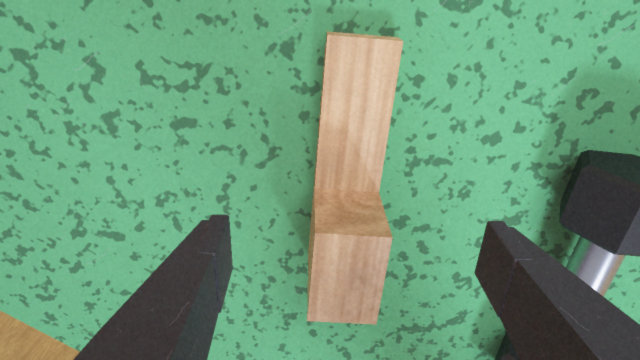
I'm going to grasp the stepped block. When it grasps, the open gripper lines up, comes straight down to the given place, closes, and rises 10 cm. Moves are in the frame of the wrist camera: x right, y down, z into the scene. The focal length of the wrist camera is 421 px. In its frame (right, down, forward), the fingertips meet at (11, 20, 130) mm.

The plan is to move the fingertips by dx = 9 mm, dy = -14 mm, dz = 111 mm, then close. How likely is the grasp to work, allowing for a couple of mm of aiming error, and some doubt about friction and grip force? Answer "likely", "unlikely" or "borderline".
likely

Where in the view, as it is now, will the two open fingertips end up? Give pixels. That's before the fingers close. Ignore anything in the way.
(287, 189) and (421, 193)

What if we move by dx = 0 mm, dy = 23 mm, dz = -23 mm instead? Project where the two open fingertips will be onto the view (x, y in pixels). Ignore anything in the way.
(211, 346) and (513, 350)

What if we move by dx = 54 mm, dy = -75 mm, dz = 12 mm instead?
(400, 12) and (626, 20)

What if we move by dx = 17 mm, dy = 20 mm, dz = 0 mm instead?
(287, 308) and (535, 312)

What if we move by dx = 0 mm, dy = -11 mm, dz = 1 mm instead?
(232, 207) and (478, 213)
